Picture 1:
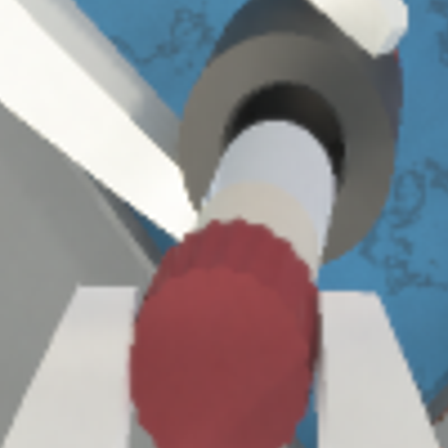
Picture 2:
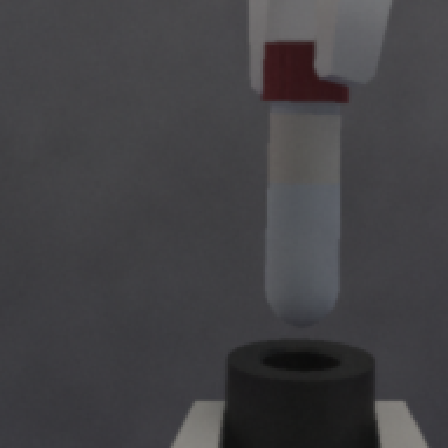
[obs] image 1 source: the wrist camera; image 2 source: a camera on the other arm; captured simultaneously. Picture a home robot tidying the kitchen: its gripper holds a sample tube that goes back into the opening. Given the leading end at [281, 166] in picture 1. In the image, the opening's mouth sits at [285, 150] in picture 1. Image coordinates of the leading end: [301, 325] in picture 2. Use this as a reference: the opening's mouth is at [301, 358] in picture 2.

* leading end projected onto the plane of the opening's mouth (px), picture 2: [300, 358]

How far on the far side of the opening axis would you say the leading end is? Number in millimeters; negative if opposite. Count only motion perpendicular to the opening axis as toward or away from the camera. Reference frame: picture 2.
0
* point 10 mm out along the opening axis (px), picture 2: [302, 299]
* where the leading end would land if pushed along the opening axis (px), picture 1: [286, 150]

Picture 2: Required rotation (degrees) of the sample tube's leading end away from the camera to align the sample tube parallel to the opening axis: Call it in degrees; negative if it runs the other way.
0.0
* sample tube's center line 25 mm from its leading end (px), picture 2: [304, 184]
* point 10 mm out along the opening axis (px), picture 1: [275, 179]
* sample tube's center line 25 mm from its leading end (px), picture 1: [255, 250]
